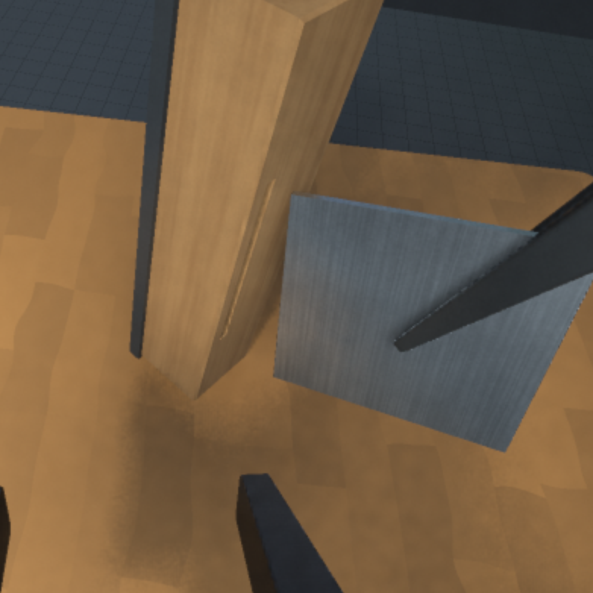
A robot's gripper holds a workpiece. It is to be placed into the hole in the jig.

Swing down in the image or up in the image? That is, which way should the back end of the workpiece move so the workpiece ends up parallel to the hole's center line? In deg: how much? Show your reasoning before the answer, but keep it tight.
Leading end at x=282, y=294
50 mm back along its center line: x=458, y=340
If it were straight, that would be at x=423, y=399
The difference has a component of 68.9 px up in the image
At about 3.78 px/mm, that's 68.9 / 3.78 = 18.2 mm
Its back end leans asin(18.2 / 50) = 21° that way, so its leading end points down in the image
Answer: down, 21 degrees
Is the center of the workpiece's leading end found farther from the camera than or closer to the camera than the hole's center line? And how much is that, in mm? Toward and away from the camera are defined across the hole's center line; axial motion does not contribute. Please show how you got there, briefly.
Leading end at x=282, y=294, hole at x=243, y=272
Gap along the axis ≈ 10.8 mm
Pushed straight in, it lands at x=255, y=274
Its miss has a component of 11.0 px farther from the camera
Scale that way ≈ 0.98 px/mm
Offset = 11.0 / 0.98 = 11.2 mm
Answer: farther, 11.2 mm
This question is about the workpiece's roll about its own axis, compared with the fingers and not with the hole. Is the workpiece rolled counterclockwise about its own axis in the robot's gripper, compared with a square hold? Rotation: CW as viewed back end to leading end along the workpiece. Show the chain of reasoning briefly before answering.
Across its leading end, its midline runs from x=274, y=373 to x=291, y=194
Square in the fingers, that would run from x=267, y=383 to x=299, y=187
So it's rolled about 11° counterclockwise
Answer: yes
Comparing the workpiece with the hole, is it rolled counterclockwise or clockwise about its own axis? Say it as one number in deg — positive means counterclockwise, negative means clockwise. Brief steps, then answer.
Across its leading end, its midline runs from x=274, y=373 to x=291, y=194
Matched to the hole, that would run from x=279, y=364 to x=285, y=202
So it's rolled about 8° clockwise
Answer: -8
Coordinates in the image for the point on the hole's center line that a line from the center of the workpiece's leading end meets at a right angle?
x=271, y=293
